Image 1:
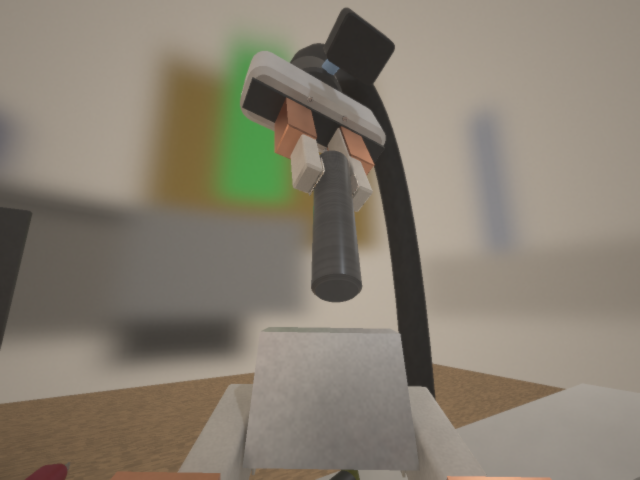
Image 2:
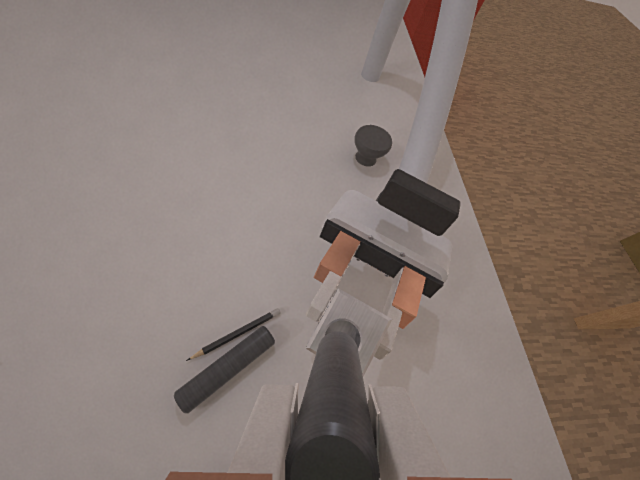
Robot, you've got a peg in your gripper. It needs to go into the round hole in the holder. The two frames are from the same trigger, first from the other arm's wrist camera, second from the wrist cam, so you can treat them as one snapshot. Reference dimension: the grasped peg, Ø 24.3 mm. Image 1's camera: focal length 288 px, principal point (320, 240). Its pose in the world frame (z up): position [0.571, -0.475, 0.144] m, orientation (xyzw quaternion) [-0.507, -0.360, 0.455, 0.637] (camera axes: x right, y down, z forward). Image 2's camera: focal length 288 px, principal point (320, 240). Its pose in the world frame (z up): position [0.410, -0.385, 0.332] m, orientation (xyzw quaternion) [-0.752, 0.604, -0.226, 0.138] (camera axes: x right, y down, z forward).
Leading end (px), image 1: (336, 291)
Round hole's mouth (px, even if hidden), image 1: (333, 348)
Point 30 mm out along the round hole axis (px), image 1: (332, 281)
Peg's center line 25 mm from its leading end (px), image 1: (335, 250)
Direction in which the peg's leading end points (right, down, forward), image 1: [0.00, 0.75, -0.66]
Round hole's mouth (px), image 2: (342, 339)
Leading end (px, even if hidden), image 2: (337, 351)
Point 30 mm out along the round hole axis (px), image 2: (345, 346)
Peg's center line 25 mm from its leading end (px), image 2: (337, 365)
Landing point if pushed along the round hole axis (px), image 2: (336, 343)
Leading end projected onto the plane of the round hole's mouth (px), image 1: (338, 351)
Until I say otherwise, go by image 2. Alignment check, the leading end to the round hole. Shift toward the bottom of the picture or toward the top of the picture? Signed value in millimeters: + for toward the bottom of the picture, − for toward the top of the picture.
-3
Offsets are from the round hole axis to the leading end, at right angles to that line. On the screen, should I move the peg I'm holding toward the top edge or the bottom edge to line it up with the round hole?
top
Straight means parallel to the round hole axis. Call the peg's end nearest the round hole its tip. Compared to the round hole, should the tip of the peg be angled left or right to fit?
Left.
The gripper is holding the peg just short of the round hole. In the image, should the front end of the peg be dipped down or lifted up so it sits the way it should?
down
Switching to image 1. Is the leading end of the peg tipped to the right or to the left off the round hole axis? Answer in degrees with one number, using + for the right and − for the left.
1
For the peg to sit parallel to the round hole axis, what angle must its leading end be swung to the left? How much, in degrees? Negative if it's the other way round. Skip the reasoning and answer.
1
